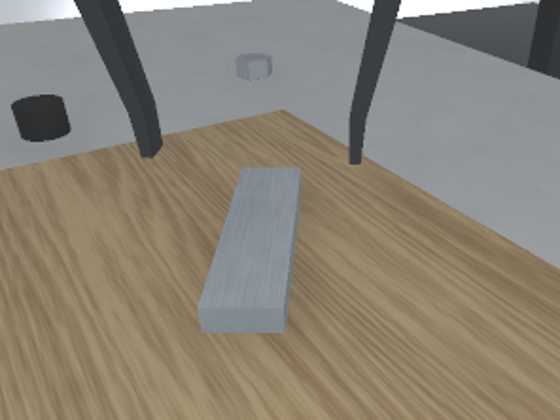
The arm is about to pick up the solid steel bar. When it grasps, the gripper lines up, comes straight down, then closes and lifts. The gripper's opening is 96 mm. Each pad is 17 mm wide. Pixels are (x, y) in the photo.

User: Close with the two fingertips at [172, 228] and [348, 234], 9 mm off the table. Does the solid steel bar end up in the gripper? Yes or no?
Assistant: Yes
